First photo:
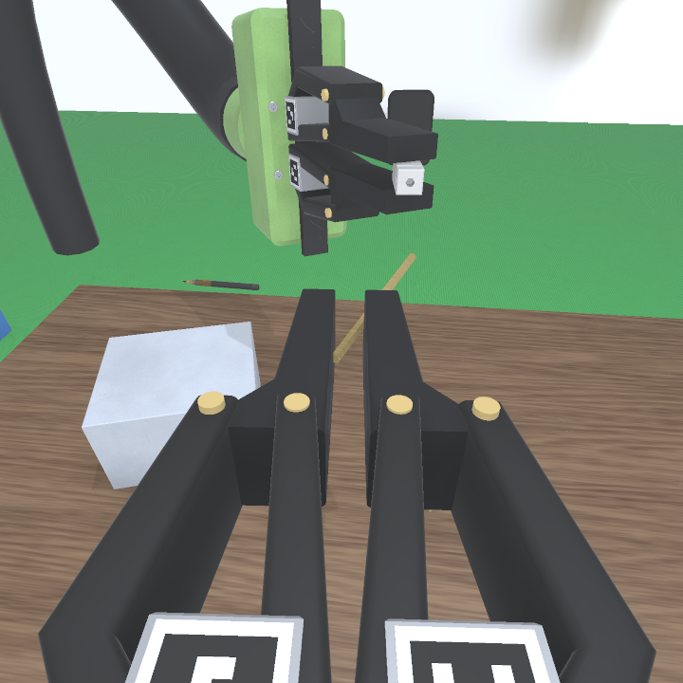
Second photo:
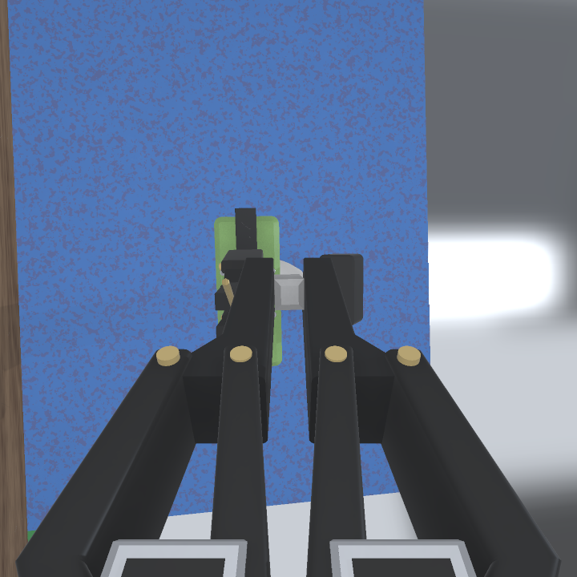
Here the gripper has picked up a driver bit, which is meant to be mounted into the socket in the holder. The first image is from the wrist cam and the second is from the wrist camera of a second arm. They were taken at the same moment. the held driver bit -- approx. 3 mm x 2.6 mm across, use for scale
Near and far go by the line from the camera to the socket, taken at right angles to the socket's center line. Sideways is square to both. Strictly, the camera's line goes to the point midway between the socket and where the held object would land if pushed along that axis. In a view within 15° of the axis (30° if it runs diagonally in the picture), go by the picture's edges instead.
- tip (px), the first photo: (412, 256)
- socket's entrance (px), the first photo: (410, 182)
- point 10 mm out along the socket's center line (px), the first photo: (413, 190)
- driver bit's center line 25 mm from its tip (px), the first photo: (390, 286)
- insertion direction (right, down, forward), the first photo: [0.02, -0.55, 0.84]
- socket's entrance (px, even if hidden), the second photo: (286, 287)
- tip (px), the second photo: (225, 281)
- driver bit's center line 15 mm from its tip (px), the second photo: (229, 292)
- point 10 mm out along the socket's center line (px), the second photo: (285, 284)
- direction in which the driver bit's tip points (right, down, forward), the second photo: [0.05, -0.29, -0.96]
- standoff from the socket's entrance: 12 mm
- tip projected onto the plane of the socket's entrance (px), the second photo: (221, 284)
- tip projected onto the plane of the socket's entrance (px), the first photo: (409, 244)
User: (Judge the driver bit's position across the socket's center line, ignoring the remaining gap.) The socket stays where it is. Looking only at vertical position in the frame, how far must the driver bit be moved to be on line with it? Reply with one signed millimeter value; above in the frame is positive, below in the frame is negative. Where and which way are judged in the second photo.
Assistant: -1 mm
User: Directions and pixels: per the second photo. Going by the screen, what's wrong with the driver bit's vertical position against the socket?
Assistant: It's high
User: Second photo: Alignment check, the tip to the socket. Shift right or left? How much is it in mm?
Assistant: 23 mm right
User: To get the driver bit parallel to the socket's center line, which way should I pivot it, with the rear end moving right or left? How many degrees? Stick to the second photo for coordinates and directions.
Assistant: 1 degree right
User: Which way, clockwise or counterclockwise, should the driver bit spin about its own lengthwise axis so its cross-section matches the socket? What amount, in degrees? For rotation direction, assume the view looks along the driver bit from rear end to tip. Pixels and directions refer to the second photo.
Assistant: Hard to tell from this view: probably between 24 degrees clockwise and 4 degrees counterclockwise. A closer look or another angle would help.
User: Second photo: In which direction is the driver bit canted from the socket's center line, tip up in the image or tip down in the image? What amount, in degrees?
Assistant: 22 degrees up
